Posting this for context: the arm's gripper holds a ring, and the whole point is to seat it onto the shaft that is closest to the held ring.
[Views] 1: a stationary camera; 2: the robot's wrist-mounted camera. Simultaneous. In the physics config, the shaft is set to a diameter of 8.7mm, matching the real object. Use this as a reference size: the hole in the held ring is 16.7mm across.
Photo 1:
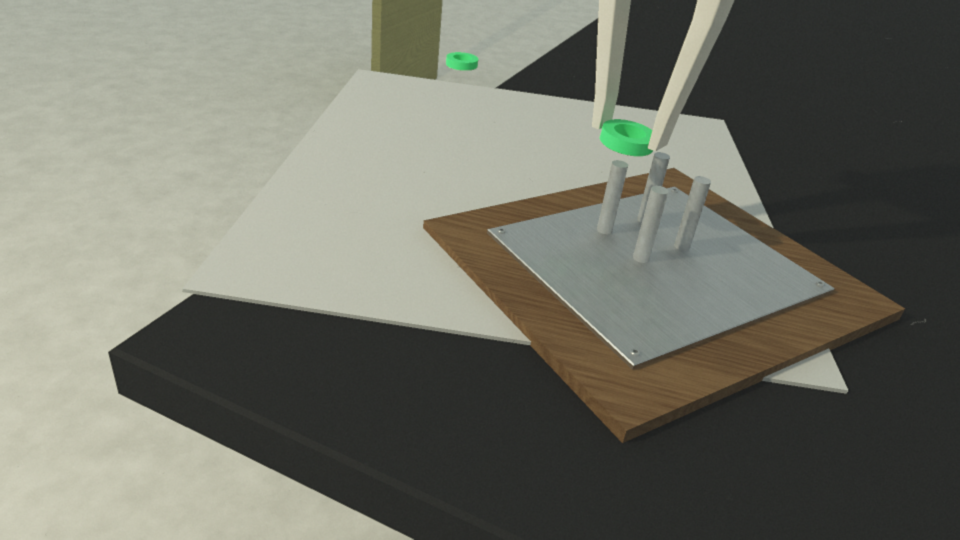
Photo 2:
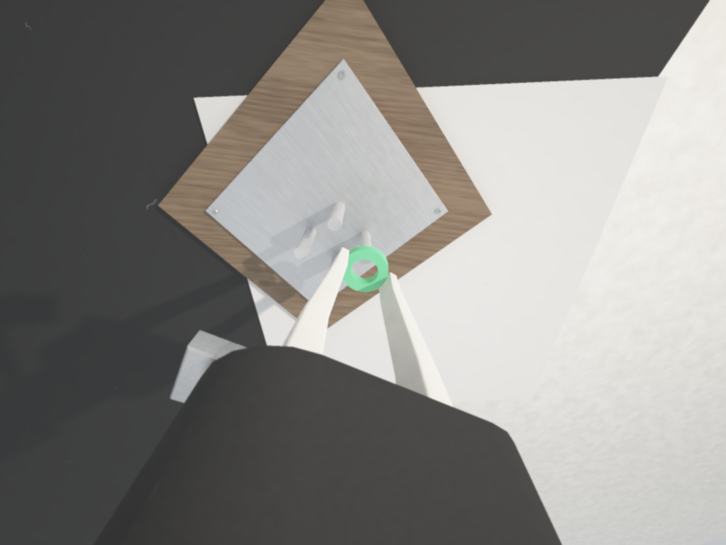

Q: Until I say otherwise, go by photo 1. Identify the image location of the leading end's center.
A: x=626, y=143
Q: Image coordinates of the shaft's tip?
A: x=620, y=163
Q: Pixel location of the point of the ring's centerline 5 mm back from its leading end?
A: x=628, y=134
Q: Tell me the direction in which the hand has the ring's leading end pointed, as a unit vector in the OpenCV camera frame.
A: [-0.16, 0.81, 0.57]
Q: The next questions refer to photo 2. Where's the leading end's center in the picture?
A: x=365, y=266
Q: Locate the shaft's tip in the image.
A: x=365, y=258
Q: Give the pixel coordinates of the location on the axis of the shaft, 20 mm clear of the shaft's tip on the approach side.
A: x=366, y=272
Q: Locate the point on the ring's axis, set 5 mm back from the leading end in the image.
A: x=364, y=270
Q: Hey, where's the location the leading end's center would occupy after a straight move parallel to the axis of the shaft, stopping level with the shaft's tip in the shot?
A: x=364, y=258
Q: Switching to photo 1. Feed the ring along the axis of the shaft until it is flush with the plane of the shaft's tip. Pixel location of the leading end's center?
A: x=621, y=163
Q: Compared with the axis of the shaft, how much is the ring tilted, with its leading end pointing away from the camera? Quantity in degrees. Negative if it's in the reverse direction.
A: 0.5
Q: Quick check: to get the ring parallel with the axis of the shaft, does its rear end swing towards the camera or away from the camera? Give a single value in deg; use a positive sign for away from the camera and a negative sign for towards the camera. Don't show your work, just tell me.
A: 0.5
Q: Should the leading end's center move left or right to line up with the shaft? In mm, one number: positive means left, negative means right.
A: 1
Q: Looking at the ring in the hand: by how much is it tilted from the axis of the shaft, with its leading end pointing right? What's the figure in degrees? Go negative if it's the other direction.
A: -3.3
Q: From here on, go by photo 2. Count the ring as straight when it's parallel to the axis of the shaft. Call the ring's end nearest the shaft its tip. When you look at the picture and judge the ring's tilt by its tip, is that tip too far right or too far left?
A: The tip is too far right.
